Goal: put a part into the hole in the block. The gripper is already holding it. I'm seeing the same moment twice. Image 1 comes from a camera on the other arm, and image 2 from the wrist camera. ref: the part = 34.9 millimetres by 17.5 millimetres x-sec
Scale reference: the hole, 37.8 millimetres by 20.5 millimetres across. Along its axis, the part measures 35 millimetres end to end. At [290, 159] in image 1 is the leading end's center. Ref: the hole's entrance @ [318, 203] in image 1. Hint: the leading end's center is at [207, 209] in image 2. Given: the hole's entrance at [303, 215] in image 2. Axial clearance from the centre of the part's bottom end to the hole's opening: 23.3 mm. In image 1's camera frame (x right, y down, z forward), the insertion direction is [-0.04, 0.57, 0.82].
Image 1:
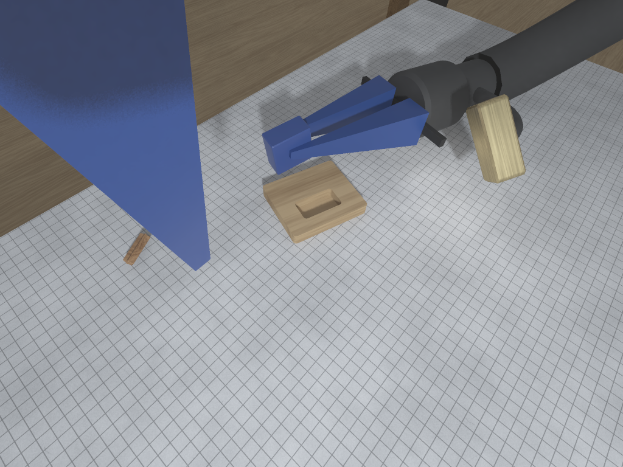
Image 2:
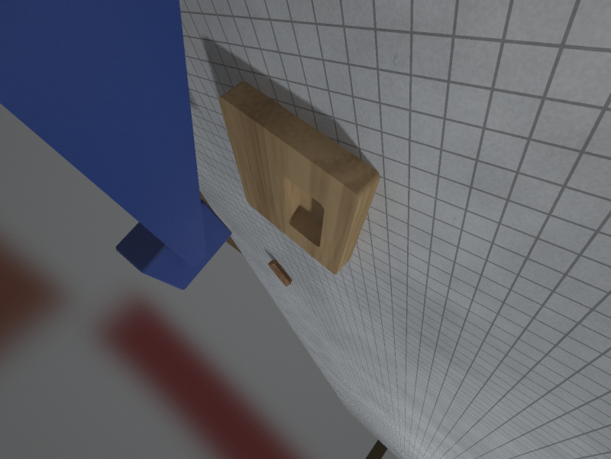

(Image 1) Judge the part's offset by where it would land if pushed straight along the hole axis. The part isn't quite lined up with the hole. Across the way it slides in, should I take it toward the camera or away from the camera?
toward
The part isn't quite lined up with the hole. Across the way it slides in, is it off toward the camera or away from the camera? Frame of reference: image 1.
away
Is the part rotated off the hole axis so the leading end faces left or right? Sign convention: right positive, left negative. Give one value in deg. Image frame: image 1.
4.8
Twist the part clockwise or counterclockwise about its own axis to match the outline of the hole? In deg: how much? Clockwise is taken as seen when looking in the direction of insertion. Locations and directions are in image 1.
Clockwise, 2.3°
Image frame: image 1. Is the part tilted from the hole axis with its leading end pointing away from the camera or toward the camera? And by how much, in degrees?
Away, 7.8°
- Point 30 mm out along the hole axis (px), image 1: [320, 179]
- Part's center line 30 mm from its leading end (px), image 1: [286, 135]
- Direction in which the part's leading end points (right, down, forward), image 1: [0.04, 0.45, 0.89]
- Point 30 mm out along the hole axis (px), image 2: [252, 265]
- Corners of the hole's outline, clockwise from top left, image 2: [283, 175], [324, 207], [319, 248], [287, 222]
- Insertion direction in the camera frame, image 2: [0.66, -0.67, 0.34]
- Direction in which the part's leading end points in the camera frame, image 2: [0.60, -0.77, 0.23]
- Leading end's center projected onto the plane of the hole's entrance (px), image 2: [244, 177]
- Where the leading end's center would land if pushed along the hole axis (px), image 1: [290, 178]
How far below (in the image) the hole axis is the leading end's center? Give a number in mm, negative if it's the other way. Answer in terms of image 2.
-29.7
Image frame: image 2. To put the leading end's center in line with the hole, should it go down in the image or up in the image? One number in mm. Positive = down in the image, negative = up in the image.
29.7
